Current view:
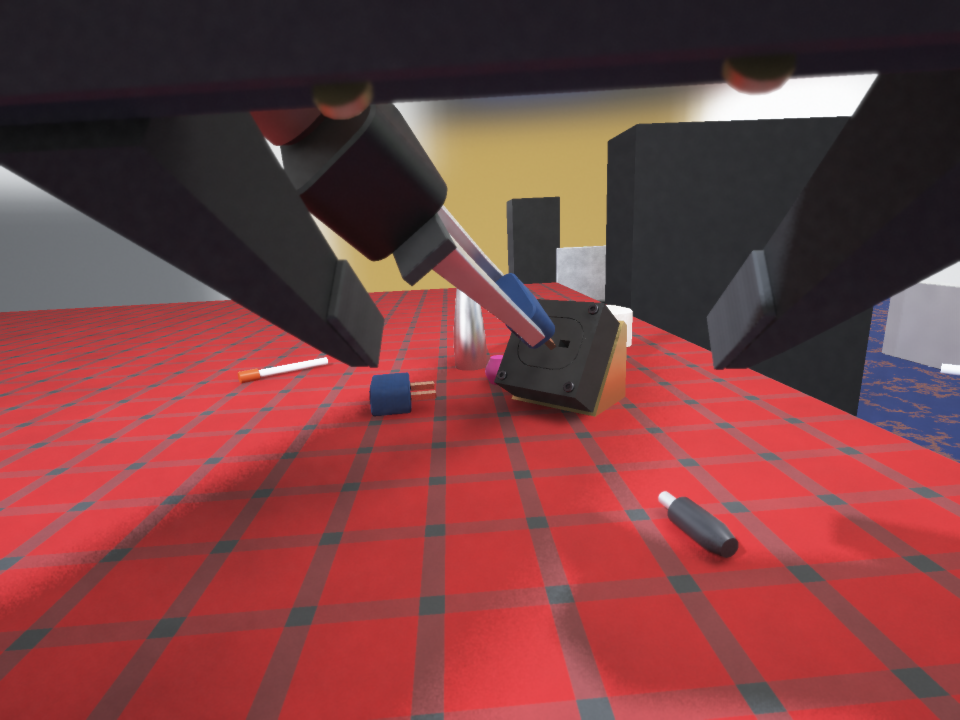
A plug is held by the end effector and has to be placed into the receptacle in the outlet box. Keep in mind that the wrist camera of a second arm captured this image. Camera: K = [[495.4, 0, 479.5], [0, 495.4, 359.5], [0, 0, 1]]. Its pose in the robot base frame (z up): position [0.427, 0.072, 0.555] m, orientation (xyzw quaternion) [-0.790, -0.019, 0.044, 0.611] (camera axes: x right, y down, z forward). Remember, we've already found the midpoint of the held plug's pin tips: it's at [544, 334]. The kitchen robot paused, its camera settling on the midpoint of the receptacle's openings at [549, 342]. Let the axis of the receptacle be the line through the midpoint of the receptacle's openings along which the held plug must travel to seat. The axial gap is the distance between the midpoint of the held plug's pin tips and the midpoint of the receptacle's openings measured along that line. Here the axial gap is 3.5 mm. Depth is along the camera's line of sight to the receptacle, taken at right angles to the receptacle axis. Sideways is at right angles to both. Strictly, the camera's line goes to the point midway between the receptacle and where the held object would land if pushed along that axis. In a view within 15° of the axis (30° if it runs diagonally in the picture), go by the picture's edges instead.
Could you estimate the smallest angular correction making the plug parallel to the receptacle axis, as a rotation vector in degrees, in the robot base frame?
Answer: [2, 0, 1]
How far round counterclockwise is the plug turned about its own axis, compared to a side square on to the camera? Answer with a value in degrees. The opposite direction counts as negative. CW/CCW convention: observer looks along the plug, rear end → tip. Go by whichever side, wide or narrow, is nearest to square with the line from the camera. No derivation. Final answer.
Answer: -9.2
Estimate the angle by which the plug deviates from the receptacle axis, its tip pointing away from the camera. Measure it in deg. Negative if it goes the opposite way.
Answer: -2.6
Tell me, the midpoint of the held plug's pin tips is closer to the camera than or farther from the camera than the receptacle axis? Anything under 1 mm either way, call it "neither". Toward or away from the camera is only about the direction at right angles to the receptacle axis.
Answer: farther
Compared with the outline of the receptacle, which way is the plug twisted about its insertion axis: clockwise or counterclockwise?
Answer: It's twisted clockwise.
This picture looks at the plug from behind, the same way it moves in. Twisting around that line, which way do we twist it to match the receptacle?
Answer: Counterclockwise.
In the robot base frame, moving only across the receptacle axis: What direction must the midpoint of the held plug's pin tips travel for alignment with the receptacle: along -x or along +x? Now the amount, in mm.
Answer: 1.1 mm +x
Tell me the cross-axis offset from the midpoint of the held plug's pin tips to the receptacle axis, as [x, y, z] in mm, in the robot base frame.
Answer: [1.1, -3.4, -3.0]
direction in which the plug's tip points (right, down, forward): [0.55, 0.42, 0.72]
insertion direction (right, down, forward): [0.54, 0.39, 0.75]
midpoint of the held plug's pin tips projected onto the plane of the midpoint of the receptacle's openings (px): [547, 336]
